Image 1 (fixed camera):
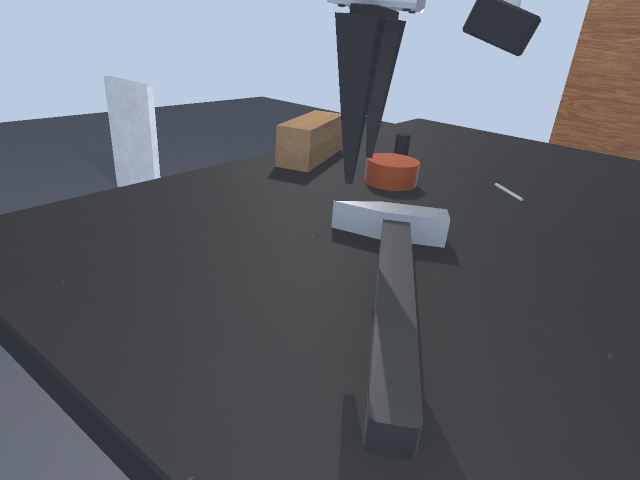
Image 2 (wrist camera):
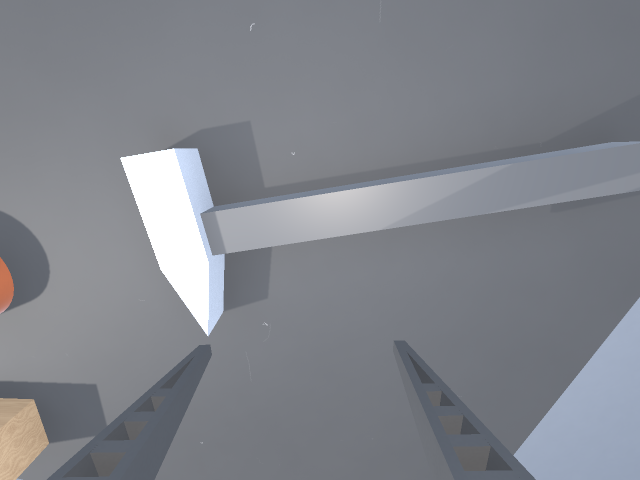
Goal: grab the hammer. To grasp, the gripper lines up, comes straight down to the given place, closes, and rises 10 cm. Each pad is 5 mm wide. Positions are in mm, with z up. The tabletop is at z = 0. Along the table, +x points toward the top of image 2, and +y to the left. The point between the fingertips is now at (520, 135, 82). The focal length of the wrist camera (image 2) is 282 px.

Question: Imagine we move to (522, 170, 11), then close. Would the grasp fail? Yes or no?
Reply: Yes

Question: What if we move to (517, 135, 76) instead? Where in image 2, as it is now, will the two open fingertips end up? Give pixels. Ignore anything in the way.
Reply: (217, 344) and (389, 340)

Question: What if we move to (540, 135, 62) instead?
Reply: (222, 280) and (385, 276)

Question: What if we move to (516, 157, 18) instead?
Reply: (216, 285) and (333, 282)

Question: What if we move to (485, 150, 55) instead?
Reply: (211, 369) and (348, 366)

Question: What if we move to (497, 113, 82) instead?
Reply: (269, 394) and (441, 390)

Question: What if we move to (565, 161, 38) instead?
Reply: (182, 214) and (328, 210)

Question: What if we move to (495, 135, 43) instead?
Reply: (242, 339) and (372, 336)

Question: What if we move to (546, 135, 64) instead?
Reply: (219, 271) and (387, 267)
